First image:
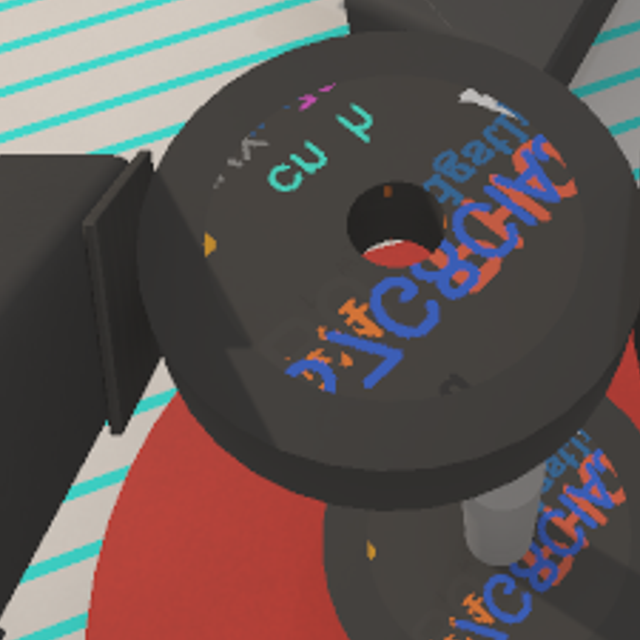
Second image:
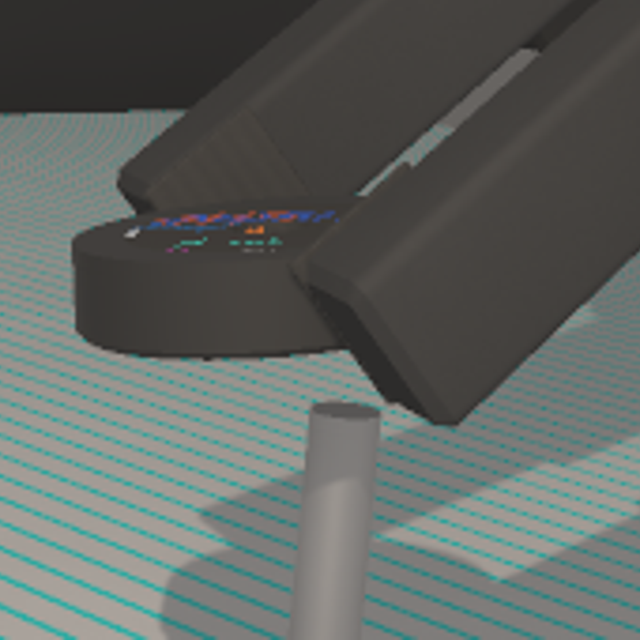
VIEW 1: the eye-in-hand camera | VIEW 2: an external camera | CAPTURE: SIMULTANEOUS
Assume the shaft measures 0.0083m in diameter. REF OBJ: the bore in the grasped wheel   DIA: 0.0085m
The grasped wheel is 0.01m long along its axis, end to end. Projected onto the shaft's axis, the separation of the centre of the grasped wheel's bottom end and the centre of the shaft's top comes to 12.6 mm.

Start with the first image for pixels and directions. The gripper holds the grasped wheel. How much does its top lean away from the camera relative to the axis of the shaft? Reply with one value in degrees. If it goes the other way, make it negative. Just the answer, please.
7.3

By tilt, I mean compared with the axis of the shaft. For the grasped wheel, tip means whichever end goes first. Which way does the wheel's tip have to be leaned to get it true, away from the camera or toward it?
Away

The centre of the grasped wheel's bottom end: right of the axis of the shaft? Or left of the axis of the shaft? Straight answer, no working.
Left

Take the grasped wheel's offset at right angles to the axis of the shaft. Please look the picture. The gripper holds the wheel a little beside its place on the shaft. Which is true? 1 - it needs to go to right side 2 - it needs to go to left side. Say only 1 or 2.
1

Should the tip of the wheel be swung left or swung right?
It should be swung right.

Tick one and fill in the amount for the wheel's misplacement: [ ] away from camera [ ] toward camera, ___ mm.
Away from camera, 14.9 mm

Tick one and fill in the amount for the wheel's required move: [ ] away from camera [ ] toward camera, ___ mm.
Toward camera, 14.9 mm
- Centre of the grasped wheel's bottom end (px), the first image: (397, 280)
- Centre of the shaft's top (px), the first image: (502, 465)
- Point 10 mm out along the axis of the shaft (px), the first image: (503, 440)
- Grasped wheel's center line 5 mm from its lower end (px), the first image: (397, 252)
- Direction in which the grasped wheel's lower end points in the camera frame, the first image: [-0.06, 0.57, 0.82]
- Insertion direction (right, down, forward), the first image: [0.00, 0.46, 0.89]
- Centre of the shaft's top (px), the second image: (345, 410)
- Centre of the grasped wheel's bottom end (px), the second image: (275, 317)
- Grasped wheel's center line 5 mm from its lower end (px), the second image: (273, 271)
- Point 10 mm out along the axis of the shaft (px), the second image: (354, 322)
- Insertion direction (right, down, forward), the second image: [-0.09, 0.99, -0.06]
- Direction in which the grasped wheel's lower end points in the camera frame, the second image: [0.05, 1.00, -0.05]
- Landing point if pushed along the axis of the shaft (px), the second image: (264, 435)
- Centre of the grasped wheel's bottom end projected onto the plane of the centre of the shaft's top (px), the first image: (405, 326)

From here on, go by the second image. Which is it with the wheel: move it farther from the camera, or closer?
Move it farther from the camera, 14.5 mm.

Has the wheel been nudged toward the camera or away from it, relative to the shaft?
Toward it
